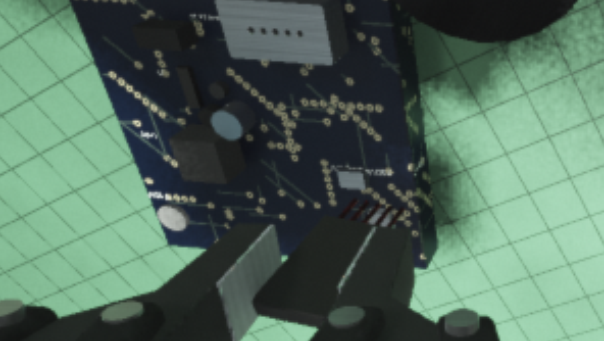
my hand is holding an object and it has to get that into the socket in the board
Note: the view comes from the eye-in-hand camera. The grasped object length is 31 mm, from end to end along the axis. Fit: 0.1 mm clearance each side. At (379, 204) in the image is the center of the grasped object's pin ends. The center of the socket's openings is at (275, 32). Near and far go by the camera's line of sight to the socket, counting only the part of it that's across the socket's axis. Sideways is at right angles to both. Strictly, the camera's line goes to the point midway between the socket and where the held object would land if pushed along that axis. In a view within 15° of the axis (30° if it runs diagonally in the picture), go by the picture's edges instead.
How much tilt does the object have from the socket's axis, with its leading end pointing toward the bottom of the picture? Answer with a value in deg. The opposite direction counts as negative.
0
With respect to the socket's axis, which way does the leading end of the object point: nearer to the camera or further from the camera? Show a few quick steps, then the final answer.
Leading end at (379, 204)
30 mm back along its center line: (292, 312)
If it were straight, that would be at (311, 297)
The difference has a component of 27.3 px further from the camera
At about 4.5 px/mm, that's 27.3 / 4.5 = 6.1 mm
Its tail end leans asin(6.1 / 30) = 12° that way, so its leading end points nearer to the camera
Answer: nearer
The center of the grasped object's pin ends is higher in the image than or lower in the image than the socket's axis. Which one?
lower
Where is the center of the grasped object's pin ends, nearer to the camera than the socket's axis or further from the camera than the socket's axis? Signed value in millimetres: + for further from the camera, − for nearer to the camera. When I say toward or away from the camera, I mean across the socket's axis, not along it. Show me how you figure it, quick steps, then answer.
Leading end at (379, 204), socket at (275, 32)
Gap along the axis ≈ 20.8 mm
Pushed straight in, it lands at (412, 158)
Its miss has a component of 9.0 px nearer to the camera
Scale that way ≈ 3.97 px/mm
Offset = 9.0 / 3.97 = 2.3 mm
Answer: -2.3
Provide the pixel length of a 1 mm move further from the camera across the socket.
4.2
